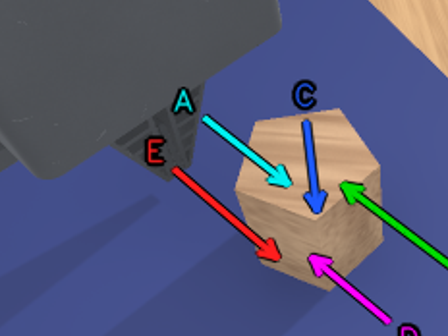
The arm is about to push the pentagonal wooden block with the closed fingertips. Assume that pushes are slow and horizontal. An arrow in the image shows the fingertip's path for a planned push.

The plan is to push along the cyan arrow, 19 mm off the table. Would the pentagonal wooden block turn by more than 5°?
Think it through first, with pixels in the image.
The push goes from (205, 118) to (287, 183).
In the image, it goes mostly right.
The center of mass is at (313, 200). Projected to the push's height, it's at (314, 205).
The push's line passes through the center of mass.
Pushing right, through the center of mass, slides it with almost no turn.
Answer: No
